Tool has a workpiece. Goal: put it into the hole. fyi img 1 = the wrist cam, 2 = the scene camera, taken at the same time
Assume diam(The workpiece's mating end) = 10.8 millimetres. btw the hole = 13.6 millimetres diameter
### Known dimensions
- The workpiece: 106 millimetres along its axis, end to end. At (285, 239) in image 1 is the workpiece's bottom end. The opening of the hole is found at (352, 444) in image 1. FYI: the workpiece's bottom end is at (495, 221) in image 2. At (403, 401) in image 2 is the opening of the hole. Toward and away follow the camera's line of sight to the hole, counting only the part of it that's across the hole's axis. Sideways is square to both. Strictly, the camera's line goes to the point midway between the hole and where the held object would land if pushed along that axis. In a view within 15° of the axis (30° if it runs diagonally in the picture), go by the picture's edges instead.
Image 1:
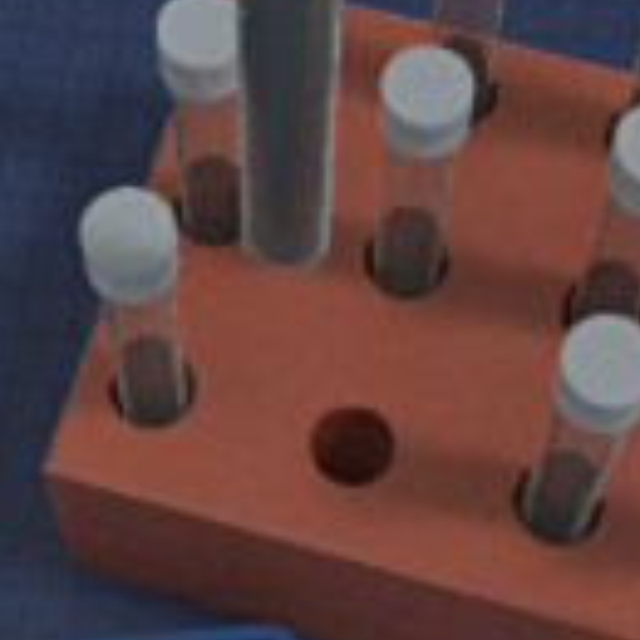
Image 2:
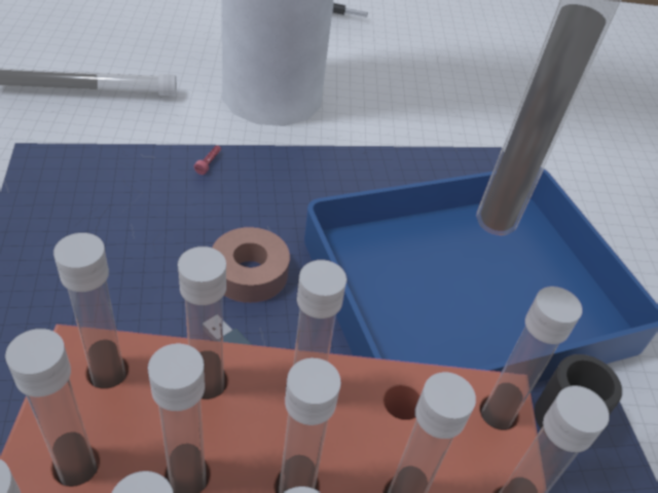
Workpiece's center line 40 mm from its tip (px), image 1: (287, 66)
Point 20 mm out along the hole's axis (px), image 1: (356, 399)
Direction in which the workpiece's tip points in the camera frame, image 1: [0.01, 0.50, 0.87]
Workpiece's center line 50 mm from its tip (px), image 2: (566, 55)
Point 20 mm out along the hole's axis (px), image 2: (414, 369)
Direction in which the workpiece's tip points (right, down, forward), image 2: [-0.12, 0.66, 0.75]
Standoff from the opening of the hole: 82.1 mm
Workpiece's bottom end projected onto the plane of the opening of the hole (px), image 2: (429, 390)
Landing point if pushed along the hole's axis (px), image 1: (285, 461)
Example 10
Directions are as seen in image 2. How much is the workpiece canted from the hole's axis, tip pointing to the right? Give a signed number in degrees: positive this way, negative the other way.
-1
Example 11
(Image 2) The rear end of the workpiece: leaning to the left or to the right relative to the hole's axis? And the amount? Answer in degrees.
Right, 1°
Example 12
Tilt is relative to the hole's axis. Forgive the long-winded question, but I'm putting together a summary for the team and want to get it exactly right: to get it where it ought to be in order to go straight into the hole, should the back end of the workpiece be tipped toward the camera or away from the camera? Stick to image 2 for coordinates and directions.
Away
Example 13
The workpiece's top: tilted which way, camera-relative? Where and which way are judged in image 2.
Toward the camera.
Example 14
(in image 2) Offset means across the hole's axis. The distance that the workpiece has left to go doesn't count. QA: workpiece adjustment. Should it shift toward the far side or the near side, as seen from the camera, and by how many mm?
Near side, 8.4 mm
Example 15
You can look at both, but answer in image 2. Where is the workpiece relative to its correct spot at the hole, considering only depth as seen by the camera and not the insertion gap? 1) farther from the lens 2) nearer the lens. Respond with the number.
1
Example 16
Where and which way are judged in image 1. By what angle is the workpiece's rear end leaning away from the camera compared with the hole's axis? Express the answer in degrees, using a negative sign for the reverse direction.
2
